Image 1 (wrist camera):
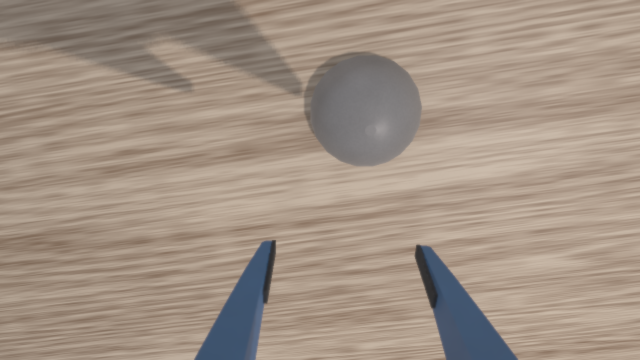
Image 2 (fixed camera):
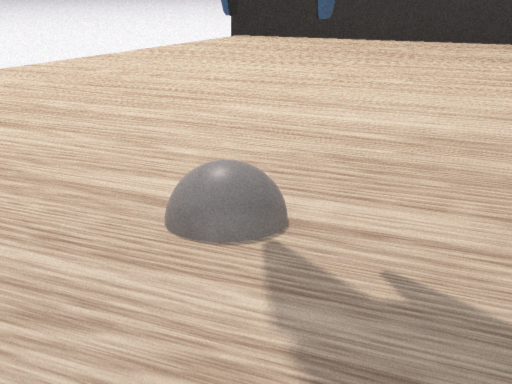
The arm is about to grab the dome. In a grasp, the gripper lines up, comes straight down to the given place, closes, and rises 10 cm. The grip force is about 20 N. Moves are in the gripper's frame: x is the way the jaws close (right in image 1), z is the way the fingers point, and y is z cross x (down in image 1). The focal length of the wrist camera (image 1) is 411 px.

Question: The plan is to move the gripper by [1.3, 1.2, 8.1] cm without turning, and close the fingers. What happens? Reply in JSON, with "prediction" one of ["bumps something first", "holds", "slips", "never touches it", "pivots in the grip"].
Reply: {"prediction": "never touches it"}

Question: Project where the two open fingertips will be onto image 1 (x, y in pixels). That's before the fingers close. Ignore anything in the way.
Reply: [318, 171] and [406, 174]
